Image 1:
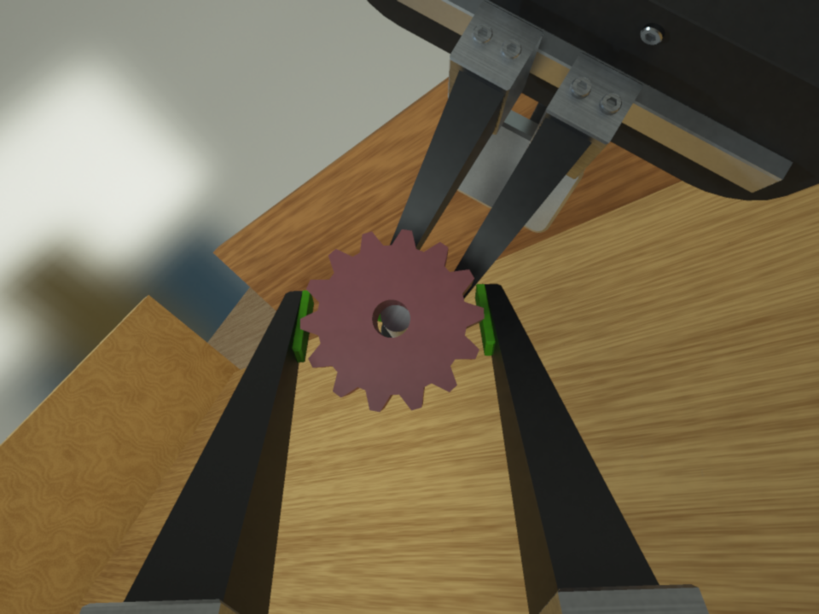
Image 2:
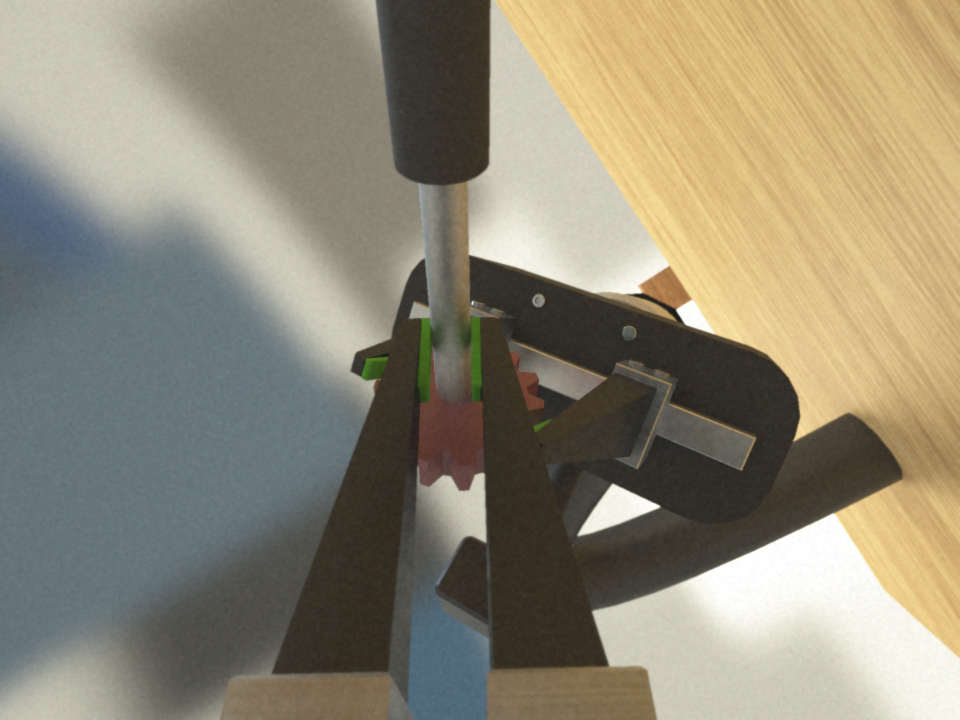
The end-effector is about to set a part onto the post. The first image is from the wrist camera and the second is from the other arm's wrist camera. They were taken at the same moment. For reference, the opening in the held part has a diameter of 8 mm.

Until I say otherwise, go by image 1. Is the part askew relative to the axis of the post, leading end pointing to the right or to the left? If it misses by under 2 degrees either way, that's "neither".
Right
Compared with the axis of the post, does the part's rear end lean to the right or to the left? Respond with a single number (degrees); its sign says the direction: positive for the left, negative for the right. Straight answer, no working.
3
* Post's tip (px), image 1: (396, 315)
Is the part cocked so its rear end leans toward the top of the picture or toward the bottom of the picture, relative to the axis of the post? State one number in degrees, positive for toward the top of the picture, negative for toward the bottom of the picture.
0
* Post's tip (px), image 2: (454, 388)
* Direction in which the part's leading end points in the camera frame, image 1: [0.06, 0.12, 0.99]
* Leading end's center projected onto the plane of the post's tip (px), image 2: (457, 382)
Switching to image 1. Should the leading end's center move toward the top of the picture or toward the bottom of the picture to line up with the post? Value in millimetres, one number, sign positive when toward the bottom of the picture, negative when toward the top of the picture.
-2.0
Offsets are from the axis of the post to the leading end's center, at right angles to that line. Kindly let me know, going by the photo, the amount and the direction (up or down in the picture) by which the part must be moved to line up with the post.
Up, 2.0 mm
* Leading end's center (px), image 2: (458, 393)
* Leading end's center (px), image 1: (395, 322)
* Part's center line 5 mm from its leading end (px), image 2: (458, 407)
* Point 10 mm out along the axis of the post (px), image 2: (455, 418)
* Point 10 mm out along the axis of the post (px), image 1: (395, 310)
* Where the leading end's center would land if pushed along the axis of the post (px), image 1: (395, 323)
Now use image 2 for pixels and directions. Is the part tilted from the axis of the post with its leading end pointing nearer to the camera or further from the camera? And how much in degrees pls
2 degrees nearer
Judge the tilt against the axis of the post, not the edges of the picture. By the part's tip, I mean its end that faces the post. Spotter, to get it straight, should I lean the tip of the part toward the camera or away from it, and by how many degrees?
Away from the camera, 2°
